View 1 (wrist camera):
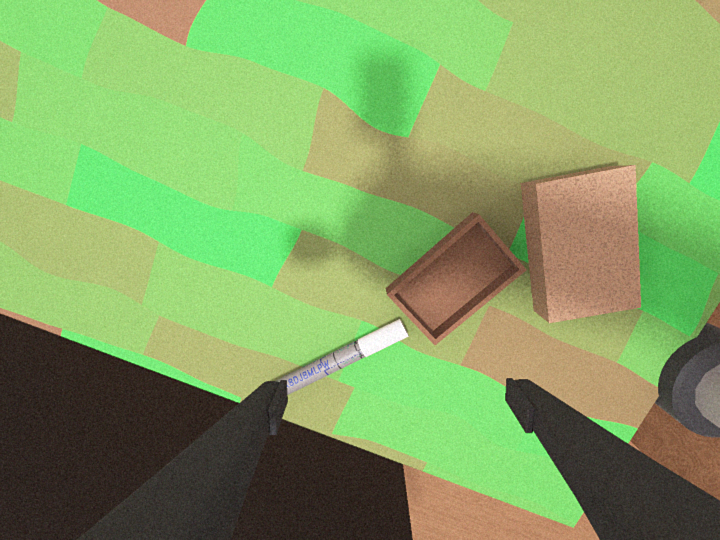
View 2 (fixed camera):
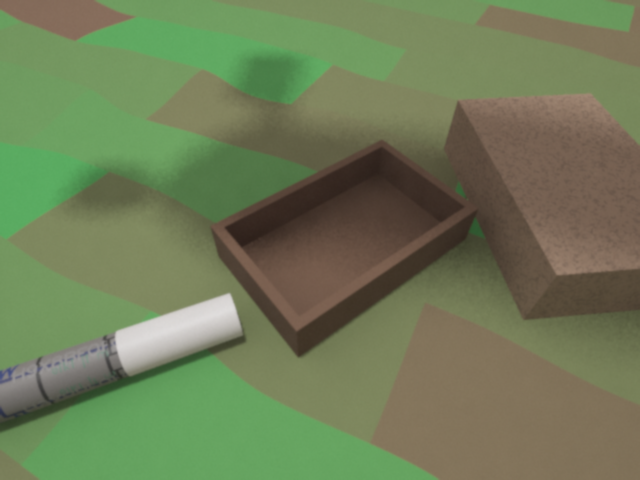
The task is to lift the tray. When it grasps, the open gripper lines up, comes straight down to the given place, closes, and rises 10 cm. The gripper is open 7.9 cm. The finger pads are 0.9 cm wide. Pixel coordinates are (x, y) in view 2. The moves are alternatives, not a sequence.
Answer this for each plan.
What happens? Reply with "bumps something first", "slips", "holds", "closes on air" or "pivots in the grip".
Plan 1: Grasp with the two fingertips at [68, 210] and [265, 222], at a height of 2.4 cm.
closes on air
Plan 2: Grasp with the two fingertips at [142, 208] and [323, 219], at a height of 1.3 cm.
holds
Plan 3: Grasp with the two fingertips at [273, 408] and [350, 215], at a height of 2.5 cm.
closes on air
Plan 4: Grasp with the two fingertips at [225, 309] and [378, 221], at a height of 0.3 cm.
bumps something first
